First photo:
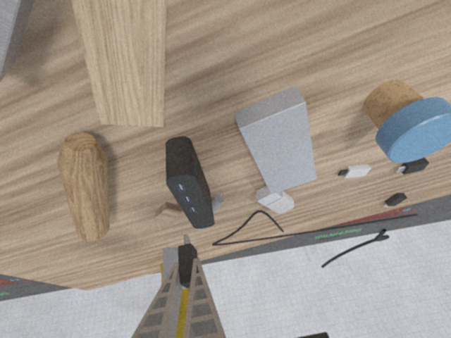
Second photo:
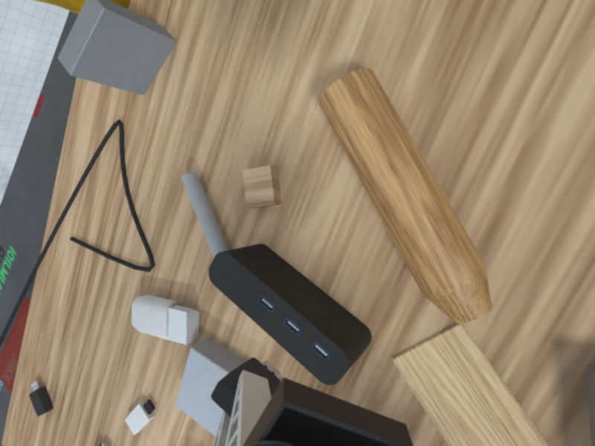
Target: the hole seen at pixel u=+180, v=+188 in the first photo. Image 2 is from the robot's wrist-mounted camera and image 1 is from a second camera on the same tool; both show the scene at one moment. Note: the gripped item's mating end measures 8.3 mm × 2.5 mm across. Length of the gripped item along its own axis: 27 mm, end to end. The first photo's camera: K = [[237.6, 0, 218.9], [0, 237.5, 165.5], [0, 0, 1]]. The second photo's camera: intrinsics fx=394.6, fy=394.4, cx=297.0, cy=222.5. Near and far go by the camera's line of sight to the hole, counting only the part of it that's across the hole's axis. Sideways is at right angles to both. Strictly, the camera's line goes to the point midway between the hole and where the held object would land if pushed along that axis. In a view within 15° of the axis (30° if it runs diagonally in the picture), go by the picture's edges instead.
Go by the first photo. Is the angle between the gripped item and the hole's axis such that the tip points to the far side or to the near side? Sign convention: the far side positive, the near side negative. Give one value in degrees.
0
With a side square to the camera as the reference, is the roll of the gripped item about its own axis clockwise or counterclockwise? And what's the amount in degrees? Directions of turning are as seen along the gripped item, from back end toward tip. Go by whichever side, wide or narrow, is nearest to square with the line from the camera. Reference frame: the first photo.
Can't tell exactly from this view: probably between 10 deg clockwise and 24 deg counterclockwise. A closer look or another angle would help.
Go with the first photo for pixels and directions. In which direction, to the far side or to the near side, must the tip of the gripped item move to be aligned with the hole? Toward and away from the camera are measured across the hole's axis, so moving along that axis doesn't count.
near side
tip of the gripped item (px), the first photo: (186, 236)
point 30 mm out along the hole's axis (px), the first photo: (183, 229)
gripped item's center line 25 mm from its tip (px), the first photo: (189, 280)
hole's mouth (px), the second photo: (320, 351)
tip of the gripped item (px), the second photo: (272, 368)
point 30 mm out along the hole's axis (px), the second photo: (288, 379)
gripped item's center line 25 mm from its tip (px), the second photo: (233, 398)
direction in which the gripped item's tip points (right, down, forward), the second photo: [0.46, -0.07, 0.89]
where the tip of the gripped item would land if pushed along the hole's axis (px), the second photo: (308, 340)
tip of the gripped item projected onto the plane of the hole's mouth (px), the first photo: (183, 193)
